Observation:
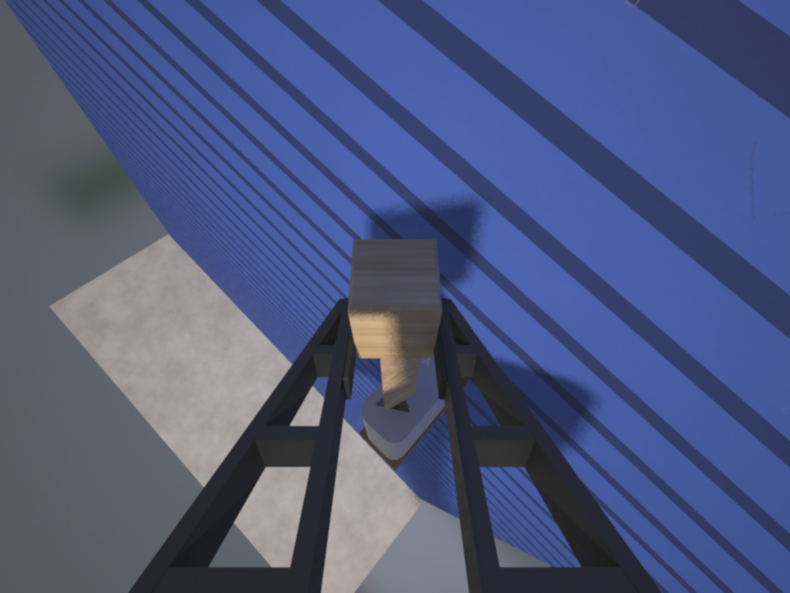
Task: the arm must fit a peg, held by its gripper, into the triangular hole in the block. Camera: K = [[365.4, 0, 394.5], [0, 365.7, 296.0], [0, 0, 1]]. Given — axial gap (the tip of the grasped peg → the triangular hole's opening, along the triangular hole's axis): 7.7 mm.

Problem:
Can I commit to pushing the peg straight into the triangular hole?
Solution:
No. Roll the peg 42° clockwise, as seen from its rear end. Then guide it straight in.
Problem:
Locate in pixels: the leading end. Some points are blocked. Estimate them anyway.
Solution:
[395, 393]
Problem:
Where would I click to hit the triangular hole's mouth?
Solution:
[394, 398]
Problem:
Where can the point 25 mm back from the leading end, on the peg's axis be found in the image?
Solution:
[395, 375]
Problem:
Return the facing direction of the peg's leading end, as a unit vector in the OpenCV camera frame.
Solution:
[0.00, 0.54, 0.84]
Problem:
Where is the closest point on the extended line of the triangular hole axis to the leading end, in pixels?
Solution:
[394, 393]
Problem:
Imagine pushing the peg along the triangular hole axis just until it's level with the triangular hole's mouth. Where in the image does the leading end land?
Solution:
[395, 398]
